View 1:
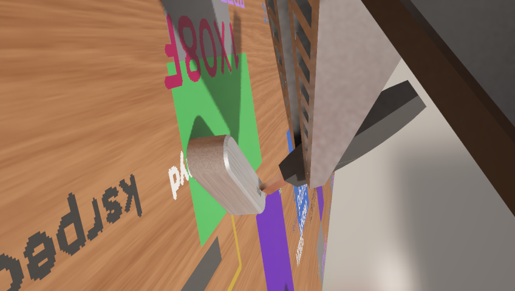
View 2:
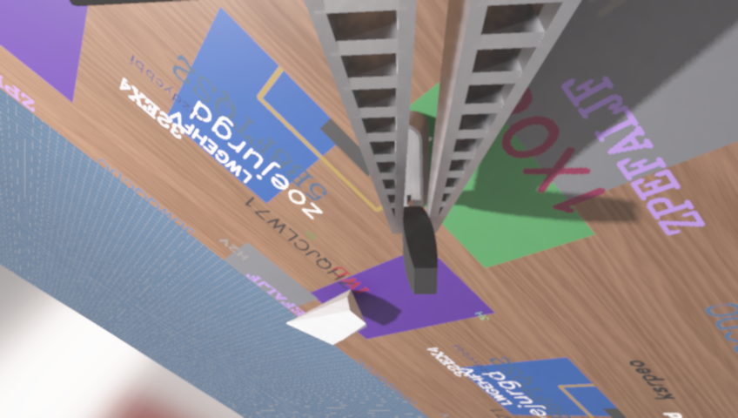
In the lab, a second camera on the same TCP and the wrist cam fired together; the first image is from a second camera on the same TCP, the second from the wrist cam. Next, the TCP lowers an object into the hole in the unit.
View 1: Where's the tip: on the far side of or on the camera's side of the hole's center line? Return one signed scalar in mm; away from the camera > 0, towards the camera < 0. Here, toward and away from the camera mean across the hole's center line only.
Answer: +2.5

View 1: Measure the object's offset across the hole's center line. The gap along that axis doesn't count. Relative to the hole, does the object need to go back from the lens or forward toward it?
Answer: Forward toward the lens, 2.5 mm.

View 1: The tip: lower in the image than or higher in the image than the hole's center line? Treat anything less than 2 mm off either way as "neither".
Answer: neither

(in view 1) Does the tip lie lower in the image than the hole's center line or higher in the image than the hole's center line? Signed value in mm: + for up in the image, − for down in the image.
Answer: +0.1

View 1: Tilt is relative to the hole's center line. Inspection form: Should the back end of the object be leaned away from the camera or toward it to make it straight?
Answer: The back end should be leaned 13.9° away from the camera.

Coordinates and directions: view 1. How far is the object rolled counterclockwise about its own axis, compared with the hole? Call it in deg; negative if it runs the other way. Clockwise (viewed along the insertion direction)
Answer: 0.0

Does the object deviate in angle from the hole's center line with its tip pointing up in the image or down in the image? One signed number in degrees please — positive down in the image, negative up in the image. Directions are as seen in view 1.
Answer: +25.9

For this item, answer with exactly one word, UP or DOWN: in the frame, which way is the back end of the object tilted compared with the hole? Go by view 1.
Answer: UP
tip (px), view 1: (264, 191)
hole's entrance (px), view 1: (258, 191)
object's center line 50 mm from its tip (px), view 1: (381, 116)
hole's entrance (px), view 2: (409, 200)
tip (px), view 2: (410, 207)
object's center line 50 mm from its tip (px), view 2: (421, 260)
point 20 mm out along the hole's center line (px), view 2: (396, 231)
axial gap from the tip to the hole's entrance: 1.7 mm
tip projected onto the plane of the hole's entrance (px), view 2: (411, 204)
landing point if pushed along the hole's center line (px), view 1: (260, 191)

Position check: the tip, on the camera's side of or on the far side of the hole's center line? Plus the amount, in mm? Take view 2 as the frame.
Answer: far side, 1.8 mm
